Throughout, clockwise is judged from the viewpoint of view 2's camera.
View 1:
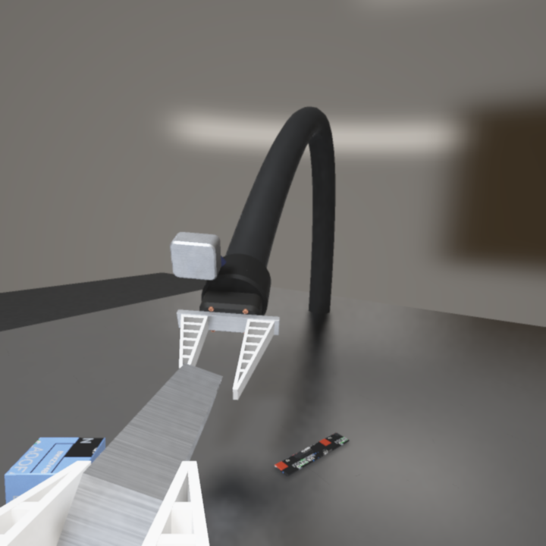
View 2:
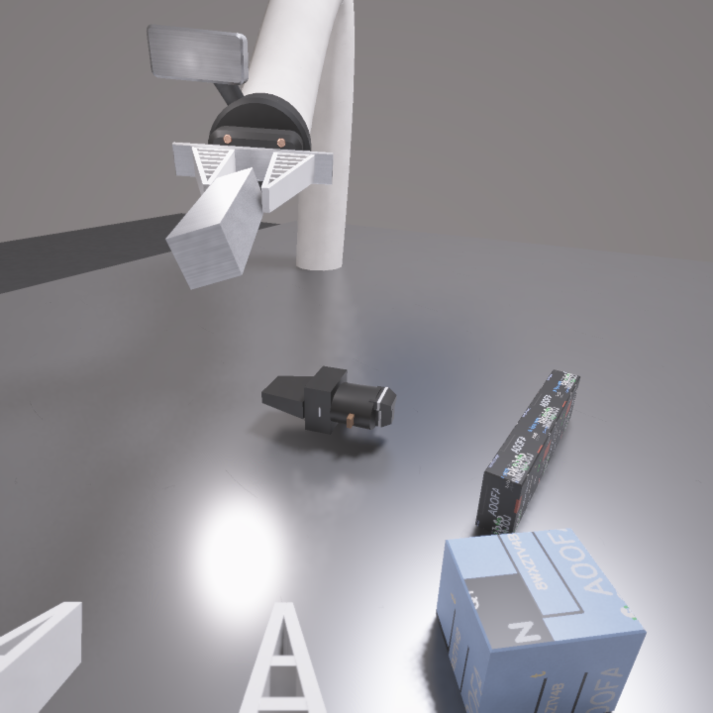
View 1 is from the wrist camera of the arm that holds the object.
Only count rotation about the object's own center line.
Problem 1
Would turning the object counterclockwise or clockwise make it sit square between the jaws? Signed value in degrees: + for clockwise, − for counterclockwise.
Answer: 19.2
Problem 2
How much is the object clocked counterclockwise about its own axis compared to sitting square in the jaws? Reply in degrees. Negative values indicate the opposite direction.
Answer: 19.2
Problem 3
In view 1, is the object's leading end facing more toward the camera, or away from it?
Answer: away
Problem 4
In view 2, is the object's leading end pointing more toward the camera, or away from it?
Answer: toward
